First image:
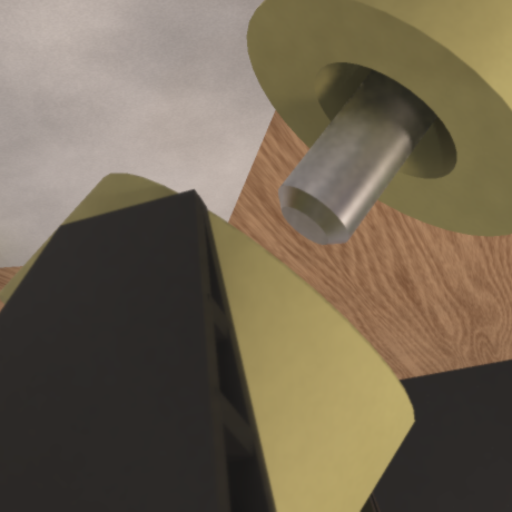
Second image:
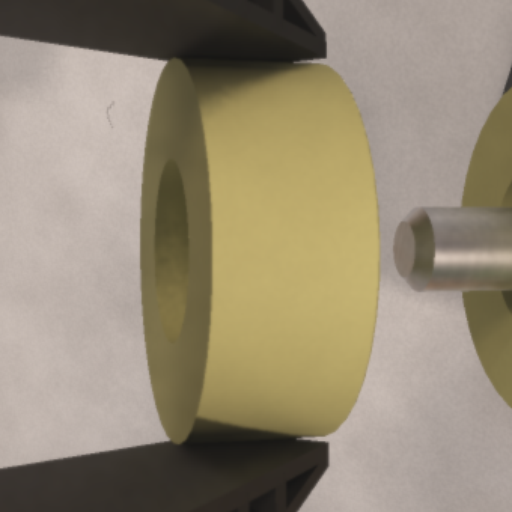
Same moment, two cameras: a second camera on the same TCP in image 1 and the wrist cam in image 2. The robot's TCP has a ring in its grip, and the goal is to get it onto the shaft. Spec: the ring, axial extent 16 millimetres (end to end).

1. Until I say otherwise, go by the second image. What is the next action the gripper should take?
It's lined up and straight, so push it straight on.
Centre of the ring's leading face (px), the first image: [247, 301]
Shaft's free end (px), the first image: [304, 225]
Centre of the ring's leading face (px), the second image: [313, 249]
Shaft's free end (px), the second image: [403, 249]
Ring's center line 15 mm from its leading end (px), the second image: [179, 250]
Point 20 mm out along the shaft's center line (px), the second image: [231, 250]
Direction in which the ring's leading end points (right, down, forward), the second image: [0.96, -0.01, 0.26]
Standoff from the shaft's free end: 10.7 mm
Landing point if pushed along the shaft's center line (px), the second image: [404, 249]
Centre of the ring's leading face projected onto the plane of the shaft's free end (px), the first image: [304, 225]
